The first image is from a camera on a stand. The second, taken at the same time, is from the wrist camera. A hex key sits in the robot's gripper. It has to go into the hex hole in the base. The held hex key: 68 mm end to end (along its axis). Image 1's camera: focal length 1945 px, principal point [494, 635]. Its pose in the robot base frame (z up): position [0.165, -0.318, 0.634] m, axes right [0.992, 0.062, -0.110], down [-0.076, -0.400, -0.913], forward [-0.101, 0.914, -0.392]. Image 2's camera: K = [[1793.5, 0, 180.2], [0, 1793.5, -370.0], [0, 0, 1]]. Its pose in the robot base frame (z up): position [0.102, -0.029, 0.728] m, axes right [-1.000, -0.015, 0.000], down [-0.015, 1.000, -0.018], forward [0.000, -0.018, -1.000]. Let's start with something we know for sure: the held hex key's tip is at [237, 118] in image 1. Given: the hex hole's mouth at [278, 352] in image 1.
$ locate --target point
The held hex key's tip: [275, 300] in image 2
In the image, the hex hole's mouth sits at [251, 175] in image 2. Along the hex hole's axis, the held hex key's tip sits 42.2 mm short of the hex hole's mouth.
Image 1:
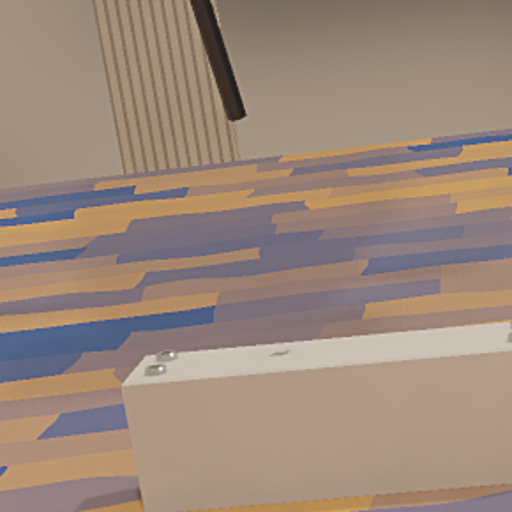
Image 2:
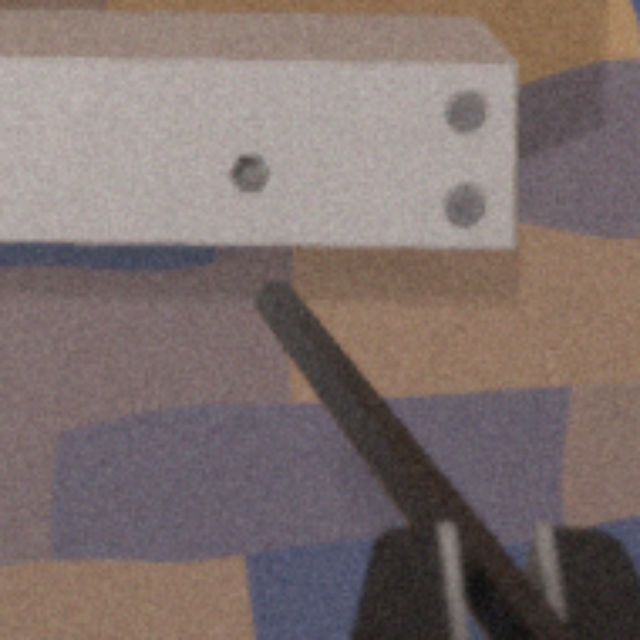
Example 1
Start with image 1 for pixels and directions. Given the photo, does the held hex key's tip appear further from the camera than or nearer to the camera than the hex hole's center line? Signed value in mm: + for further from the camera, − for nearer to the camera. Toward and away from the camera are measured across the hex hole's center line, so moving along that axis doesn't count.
-2
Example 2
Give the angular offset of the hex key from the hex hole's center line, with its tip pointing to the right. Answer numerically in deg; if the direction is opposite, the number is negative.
9
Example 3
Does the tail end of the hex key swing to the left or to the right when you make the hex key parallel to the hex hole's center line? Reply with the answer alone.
right
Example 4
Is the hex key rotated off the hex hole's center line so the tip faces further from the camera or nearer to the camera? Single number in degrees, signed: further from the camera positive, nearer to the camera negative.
4
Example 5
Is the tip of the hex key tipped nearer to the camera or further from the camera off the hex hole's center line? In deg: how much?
4° further
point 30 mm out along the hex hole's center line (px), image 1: [252, 186]
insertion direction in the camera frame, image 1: [0.11, 0.91, 0.39]
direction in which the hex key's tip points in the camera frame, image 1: [0.25, 0.85, 0.47]
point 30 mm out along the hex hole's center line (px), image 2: [265, 277]
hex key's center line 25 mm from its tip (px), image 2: [349, 398]
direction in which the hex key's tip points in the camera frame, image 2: [-0.14, 0.12, 0.98]
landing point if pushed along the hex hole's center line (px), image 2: [253, 151]
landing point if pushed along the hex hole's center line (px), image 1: [275, 356]
